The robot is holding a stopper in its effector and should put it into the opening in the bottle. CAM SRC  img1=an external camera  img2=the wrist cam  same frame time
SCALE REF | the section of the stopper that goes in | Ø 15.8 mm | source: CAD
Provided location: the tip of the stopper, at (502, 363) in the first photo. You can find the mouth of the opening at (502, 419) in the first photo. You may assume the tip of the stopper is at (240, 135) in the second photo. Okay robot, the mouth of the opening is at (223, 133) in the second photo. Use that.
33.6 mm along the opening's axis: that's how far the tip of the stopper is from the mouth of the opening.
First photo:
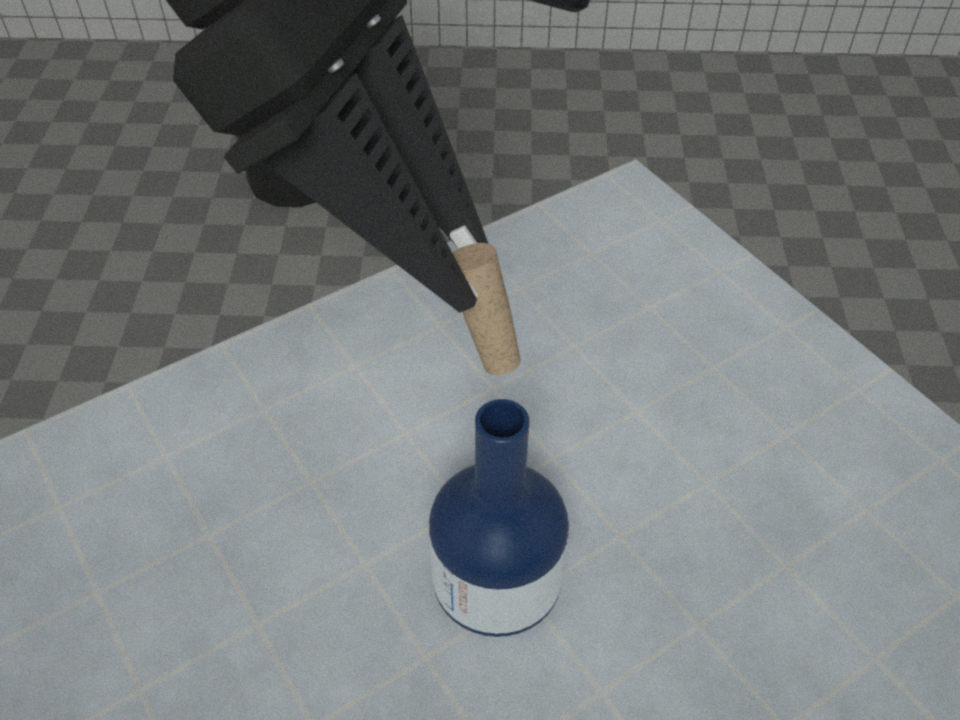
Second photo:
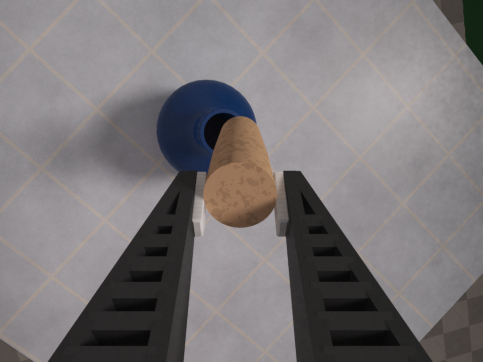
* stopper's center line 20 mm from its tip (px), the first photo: (488, 316)
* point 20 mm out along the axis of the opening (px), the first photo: (503, 386)
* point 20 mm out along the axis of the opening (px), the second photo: (231, 133)
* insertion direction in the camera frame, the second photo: [-0.17, -0.14, 0.97]
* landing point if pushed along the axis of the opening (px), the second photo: (226, 134)
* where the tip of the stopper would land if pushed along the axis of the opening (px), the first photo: (500, 421)

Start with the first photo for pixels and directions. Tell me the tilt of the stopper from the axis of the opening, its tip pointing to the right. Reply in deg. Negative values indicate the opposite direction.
15

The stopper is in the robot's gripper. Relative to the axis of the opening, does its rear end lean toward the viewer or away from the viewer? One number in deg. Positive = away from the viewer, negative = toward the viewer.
13
